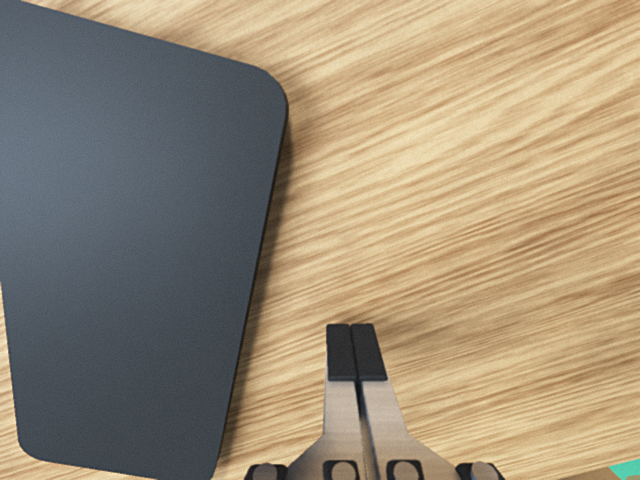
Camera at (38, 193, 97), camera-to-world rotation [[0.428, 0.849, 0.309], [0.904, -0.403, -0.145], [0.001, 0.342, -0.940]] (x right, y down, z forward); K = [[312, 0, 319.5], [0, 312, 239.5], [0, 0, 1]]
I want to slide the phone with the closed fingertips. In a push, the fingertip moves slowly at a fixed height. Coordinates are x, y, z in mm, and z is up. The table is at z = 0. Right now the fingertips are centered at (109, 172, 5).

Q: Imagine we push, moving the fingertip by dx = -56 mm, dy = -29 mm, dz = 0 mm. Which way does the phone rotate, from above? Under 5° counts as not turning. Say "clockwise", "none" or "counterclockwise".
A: counterclockwise

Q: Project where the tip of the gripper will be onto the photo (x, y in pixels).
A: (194, 243)
